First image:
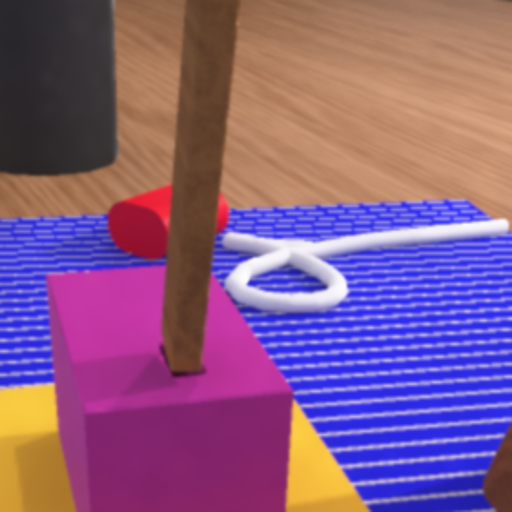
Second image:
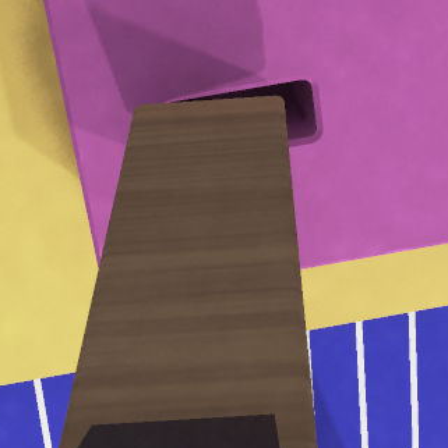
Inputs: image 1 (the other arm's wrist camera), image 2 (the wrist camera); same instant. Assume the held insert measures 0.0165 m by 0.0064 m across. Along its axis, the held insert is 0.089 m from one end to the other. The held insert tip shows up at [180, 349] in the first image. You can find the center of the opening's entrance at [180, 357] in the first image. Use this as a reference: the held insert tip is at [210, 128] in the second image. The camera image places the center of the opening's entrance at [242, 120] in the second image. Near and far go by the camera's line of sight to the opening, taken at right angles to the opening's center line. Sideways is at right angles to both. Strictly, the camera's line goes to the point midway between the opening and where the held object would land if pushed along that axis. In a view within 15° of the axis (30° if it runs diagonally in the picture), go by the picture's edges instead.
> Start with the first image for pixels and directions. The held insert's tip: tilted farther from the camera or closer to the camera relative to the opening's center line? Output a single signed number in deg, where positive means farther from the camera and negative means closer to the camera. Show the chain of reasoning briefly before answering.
If it were straight, the held insert would be seen about 65° from end-on
It's seen about 59° from end-on
Its rear end leans 65 - 59 = 6° closer to the camera, so its tip points farther from the camera
Answer: 6
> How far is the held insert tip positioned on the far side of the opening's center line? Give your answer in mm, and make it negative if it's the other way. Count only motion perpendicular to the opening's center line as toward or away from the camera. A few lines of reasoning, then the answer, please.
The first image: tip at [180, 349], opening at [180, 357]
The second image: tip at [210, 128], opening at [242, 120]
Let g be the gap along the axis, d the offset away from the first image's camera, and s the offset to the right in the first image
s ≈ 0.1 mm
In the first image it looks 1.7 mm out along the axis: 0.9 g + 0.43 d = 1.7
In the second image it looks -3.5 mm across the axis (right is positive): 0.87 d - 0.49 s = -3.5
Solving: g = 3.8 mm, d = -4.0 mm
Answer: -4.0
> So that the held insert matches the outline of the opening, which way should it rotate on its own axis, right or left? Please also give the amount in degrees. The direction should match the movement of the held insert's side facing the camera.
4° right
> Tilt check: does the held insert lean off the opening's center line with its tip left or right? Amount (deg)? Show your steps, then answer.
Tip at [180, 349]
50 mm back along its center line: [202, 107]
If it were straight, that would be at [179, 98]
The difference has a component of 22.2 px right
At about 5.62 px/mm, that's 22.2 / 5.62 = 4.0 mm
Its rear end leans asin(4.0 / 50) = 5° that way, so its tip points left
Answer: 5° left
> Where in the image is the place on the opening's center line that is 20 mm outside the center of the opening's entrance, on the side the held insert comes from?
[179, 268]
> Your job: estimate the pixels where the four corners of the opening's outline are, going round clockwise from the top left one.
[157, 342], [186, 340], [204, 373], [173, 376]
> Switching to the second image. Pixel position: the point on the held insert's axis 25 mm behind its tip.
[205, 213]
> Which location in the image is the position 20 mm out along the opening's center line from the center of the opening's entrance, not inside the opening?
[265, 169]
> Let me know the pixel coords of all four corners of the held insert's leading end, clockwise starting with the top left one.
[132, 105], [284, 95], [287, 151], [139, 160]
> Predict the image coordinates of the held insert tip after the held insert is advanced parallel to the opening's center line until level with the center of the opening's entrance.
[207, 120]
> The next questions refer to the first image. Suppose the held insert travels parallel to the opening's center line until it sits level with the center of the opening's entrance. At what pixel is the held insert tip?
[180, 365]
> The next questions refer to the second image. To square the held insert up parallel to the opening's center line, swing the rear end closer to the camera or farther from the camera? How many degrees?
1° closer
